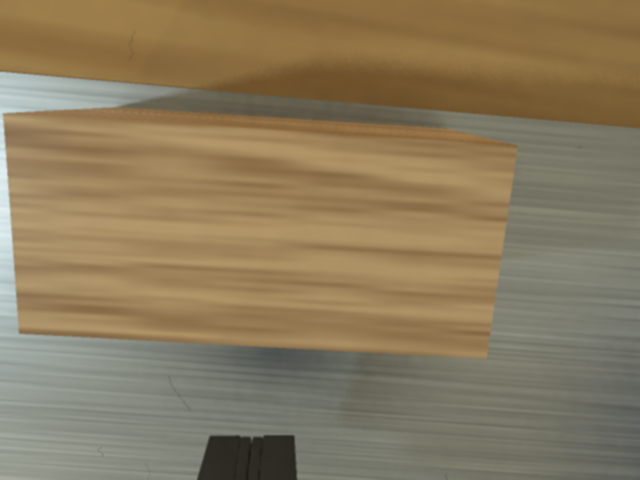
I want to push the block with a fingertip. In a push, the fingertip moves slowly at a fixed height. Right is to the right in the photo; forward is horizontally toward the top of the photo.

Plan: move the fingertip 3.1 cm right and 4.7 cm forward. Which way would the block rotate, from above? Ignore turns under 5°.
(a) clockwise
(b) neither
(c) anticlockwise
c

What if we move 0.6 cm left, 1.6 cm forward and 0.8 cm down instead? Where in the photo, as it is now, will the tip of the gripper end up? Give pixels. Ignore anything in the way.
(223, 360)

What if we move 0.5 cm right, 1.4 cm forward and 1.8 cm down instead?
(287, 346)
